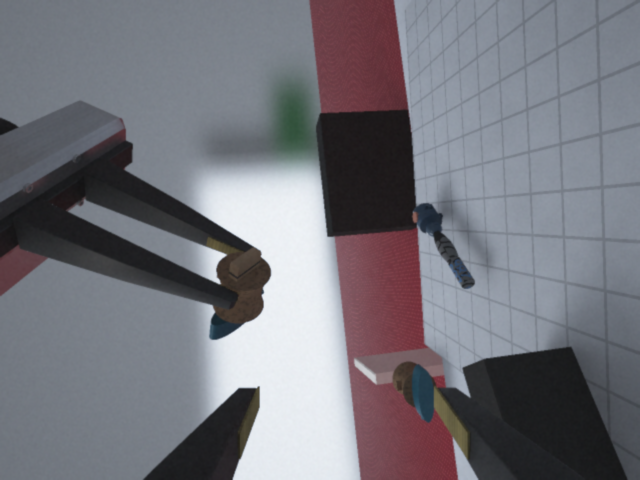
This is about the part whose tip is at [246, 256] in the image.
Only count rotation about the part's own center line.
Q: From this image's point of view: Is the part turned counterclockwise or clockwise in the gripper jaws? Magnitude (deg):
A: 19° clockwise
